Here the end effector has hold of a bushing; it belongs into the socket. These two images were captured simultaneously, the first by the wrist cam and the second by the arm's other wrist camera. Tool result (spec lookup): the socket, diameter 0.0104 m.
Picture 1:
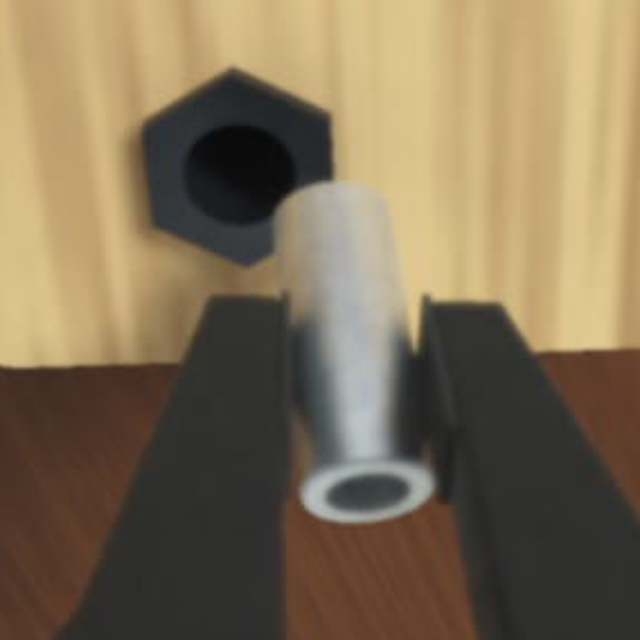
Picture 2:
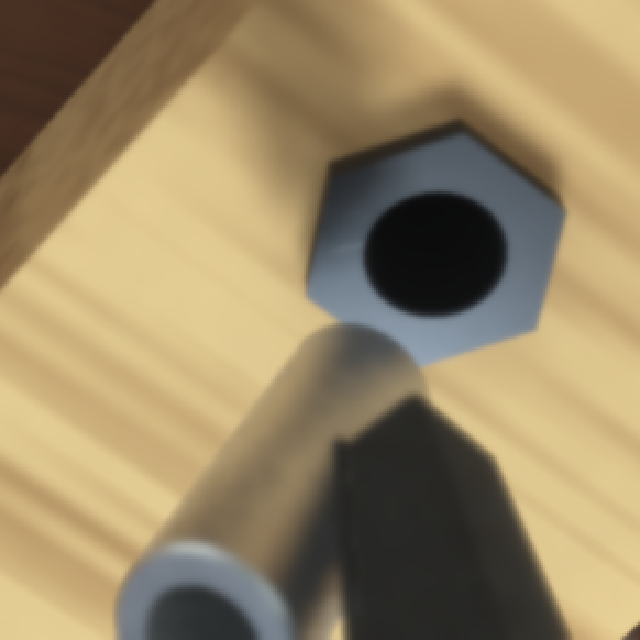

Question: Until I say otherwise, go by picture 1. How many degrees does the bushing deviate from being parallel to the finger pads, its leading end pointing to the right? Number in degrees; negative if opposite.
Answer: -5
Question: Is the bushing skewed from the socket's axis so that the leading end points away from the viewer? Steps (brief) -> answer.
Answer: Leading end at (331, 219)
20 mm back along its center line: (359, 427)
If it were straight, that would be at (332, 353)
The difference has a component of 86.3 px away from the viewer
At about 11.09 px/mm, that's 86.3 / 11.09 = 7.8 mm
Its tail end leans asin(7.8 / 20) = 23° that way, so its leading end points toward the viewer
Answer: no
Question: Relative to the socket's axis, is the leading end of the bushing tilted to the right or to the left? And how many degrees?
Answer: 8° left
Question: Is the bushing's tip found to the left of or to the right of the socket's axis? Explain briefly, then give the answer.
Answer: Leading end at (331, 219), socket at (239, 175)
Gap along the axis ≈ 7.3 mm
Pushed straight in, it lands at (331, 180)
Its miss has a component of 92.4 px to the right
Scale that way ≈ 11.13 px/mm
Offset = 92.4 / 11.13 = 8.3 mm
Answer: right
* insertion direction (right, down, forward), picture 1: [0.03, -0.46, 0.89]
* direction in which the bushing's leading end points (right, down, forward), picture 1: [-0.08, -0.77, 0.63]
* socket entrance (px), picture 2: (435, 255)
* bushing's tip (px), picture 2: (358, 397)
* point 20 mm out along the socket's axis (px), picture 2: (481, 468)
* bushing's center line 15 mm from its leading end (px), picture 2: (279, 526)
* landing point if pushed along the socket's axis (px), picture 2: (350, 326)
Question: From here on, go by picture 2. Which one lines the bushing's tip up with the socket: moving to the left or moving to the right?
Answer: right
